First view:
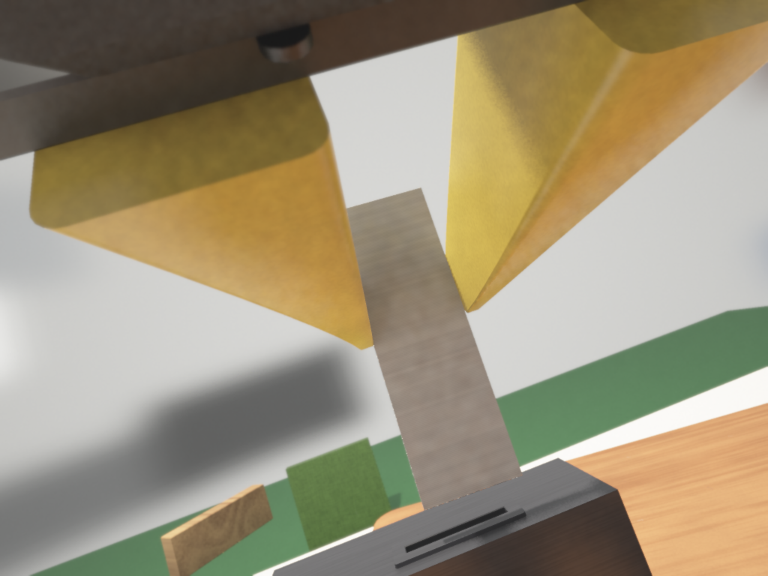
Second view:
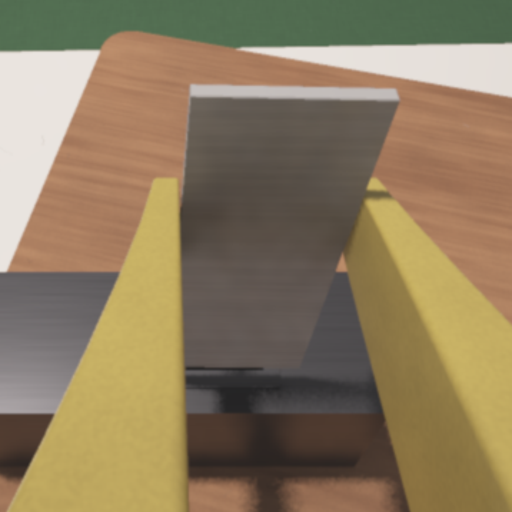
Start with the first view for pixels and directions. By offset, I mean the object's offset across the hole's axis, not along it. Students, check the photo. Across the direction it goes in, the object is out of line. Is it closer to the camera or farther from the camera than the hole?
Closer
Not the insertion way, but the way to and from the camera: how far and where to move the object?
2.6 mm farther from the camera
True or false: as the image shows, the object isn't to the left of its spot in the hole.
True
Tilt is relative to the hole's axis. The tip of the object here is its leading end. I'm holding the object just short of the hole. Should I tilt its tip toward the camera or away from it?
Away from the camera.
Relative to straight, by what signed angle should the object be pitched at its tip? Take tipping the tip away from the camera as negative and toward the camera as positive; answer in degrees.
-3°
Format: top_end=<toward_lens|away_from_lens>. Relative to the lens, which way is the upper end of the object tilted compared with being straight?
top_end=away_from_lens
